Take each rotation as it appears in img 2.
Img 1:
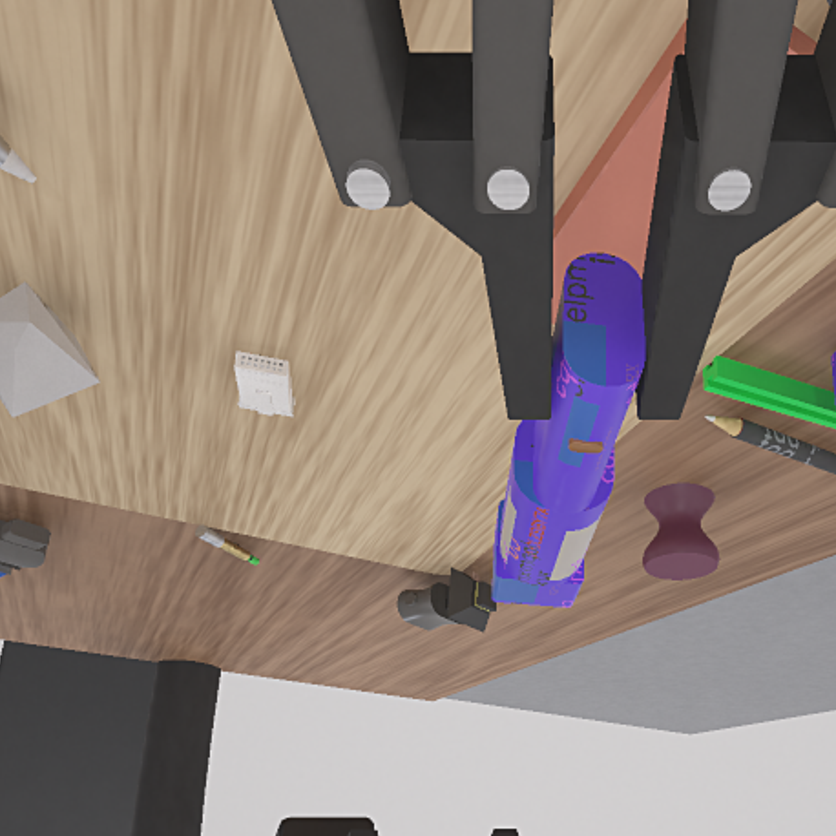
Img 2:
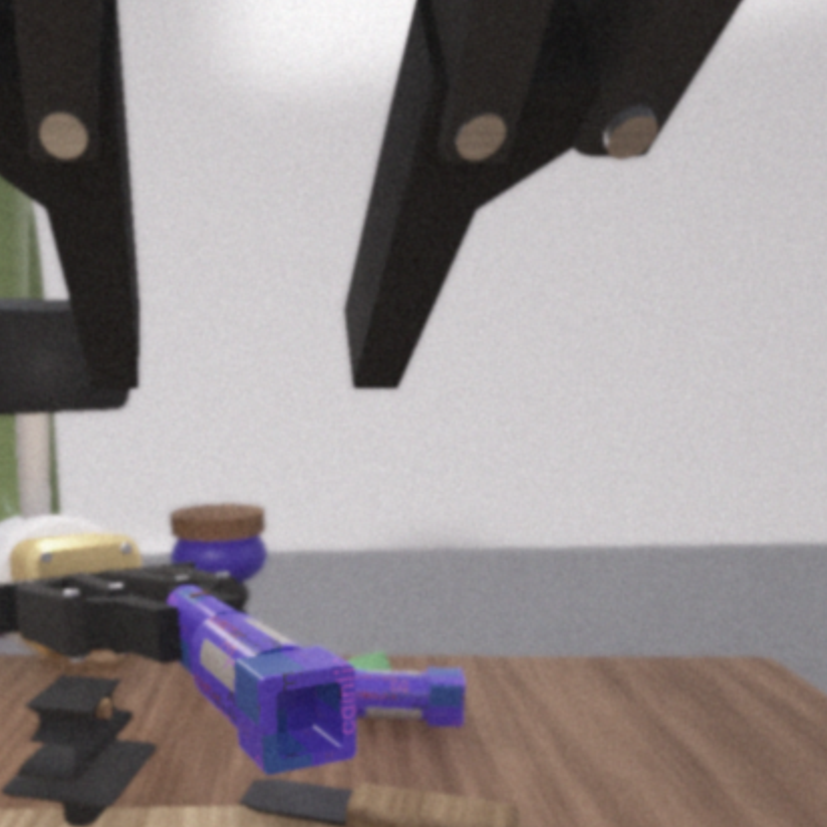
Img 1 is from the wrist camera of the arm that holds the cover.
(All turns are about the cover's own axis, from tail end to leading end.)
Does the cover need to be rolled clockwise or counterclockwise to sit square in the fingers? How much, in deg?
2 deg clockwise
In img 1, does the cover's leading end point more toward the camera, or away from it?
away
